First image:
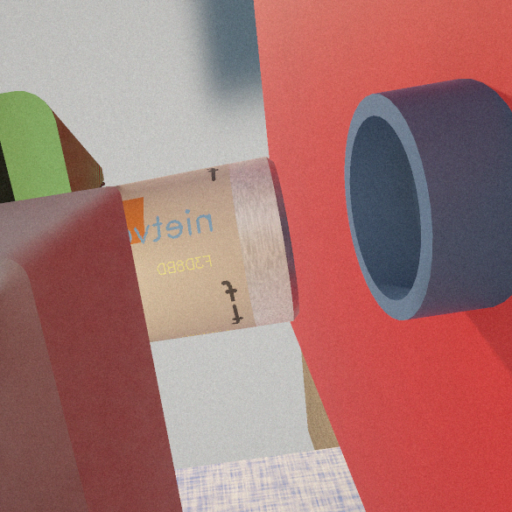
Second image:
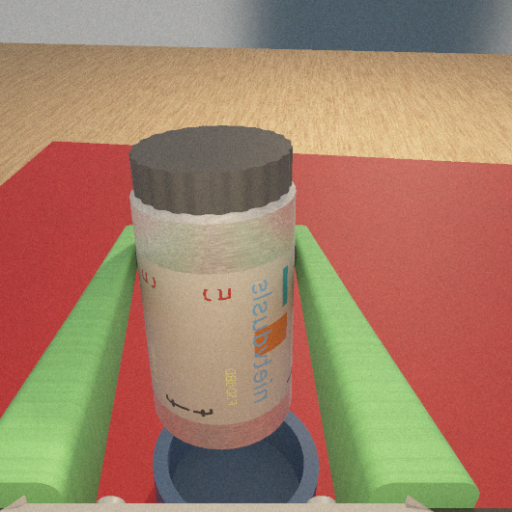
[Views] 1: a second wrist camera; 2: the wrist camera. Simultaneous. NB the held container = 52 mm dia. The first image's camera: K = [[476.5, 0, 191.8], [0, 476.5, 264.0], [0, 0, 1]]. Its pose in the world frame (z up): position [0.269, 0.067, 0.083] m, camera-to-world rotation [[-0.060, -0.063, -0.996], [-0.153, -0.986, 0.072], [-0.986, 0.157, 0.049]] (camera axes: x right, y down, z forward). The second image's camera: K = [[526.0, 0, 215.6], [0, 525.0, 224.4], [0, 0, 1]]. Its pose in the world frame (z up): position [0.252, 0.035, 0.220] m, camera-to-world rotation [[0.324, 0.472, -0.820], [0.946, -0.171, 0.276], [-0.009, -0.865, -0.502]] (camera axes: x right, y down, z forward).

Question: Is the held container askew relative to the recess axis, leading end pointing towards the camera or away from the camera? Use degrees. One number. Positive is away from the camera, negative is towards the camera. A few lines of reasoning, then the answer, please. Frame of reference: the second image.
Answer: Leading end at [222, 398]
50 mm back along its center line: [217, 288]
If it were straight, that would be at [222, 295]
The difference has a component of 7.6 px away from the camera
At about 1.79 px/mm, that's 7.6 / 1.79 = 4.2 mm
Its back end leans asin(4.2 / 50) = 5° that way, so its leading end points towards the camera
So: -5
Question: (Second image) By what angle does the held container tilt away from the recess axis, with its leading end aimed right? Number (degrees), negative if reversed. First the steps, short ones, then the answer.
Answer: Leading end at [222, 398]
50 mm back along its center line: [217, 288]
If it were straight, that would be at [222, 295]
The difference has a component of 5.1 px left
At about 2.93 px/mm, that's 5.1 / 2.93 = 1.7 mm
Its back end leans asin(1.7 / 50) = 2° that way, so its leading end points right
So: 2
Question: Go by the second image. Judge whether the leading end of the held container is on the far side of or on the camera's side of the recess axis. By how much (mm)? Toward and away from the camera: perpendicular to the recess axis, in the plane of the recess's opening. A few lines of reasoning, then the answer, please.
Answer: The second image: leading end at [222, 398], recess at [235, 455]
The first image: leading end at [285, 238], recess at [379, 210]
Let g be the gap along the axis, d the offset away from the second image's camera, and s the offset to the right in the second image
s ≈ -5.1 mm
In the second image it looks 19.9 mm out along the axis: 0.59 g + 0.81 d + 0.02 s = 19.9
In the first image it looks 28.3 mm out along the axis: 0.94 g + 0.32 d - 0.08 s = 28.3
Solving: g = 28.3 mm, d = 4.1 mm
So: Far side, 4.1 mm
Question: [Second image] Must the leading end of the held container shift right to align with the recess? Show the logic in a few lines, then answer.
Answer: Leading end at [222, 398], recess at [235, 455]
Gap along the axis ≈ 28.1 mm
Pushed straight in, it lands at [223, 446]
Its miss has a component of 12.5 px left
Scale that way ≈ 2.45 px/mm
Offset = 12.5 / 2.45 = 5.1 mm
So: Yes
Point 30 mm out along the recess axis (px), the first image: [279, 226]
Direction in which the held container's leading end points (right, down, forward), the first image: [0.98, -0.17, -0.14]
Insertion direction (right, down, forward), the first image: [0.99, -0.16, -0.05]
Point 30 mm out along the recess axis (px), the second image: [236, 404]
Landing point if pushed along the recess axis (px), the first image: [375, 223]
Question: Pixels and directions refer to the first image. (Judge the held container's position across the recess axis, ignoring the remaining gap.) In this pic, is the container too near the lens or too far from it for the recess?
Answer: Too far
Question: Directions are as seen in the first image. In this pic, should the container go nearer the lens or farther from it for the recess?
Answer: Nearer
